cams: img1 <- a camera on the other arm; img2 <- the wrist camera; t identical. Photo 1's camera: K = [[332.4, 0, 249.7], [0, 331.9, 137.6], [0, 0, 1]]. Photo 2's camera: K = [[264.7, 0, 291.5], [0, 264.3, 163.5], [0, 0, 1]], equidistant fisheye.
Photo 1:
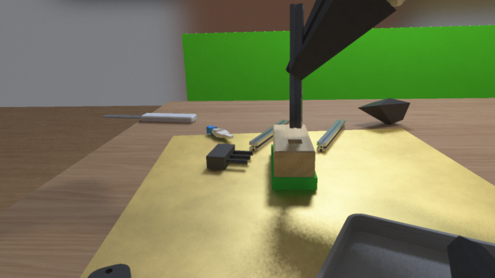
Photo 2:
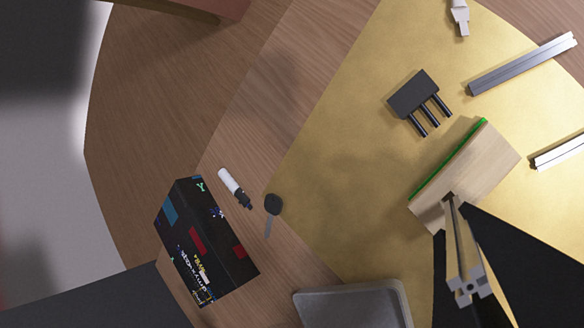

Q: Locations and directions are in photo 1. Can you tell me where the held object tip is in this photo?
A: [296, 127]
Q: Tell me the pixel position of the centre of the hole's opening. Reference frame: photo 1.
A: [295, 141]
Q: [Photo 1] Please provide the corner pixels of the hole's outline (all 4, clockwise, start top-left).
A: [287, 139], [301, 139], [302, 143], [288, 143]
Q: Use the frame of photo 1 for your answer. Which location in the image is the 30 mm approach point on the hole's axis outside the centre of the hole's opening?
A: [295, 107]
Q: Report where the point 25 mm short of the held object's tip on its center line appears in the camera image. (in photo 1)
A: [296, 98]
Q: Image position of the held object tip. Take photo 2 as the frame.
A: [454, 205]
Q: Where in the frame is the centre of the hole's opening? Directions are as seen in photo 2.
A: [450, 202]
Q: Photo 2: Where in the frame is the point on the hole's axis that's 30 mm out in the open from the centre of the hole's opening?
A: [448, 217]
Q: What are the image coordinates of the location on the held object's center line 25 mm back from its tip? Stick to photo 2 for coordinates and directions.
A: [457, 215]
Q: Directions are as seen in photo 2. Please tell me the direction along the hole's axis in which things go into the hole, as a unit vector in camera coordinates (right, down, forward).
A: [0.57, -0.13, 0.81]
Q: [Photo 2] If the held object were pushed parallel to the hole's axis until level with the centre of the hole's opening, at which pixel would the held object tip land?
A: [454, 200]
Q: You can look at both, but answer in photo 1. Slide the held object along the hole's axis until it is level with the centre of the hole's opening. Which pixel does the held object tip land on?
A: [295, 140]
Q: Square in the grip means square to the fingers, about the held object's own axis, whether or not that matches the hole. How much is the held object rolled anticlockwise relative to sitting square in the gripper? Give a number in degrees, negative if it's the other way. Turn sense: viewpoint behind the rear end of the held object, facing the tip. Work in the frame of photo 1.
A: -19
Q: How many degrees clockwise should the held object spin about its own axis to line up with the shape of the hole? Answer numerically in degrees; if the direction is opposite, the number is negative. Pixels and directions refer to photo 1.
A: -12
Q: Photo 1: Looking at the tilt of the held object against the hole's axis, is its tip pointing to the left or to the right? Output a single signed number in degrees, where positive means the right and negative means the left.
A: 0
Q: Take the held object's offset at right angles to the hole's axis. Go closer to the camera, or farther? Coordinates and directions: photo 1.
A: Closer.
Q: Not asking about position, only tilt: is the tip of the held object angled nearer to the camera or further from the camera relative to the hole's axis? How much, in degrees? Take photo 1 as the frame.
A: 5° nearer
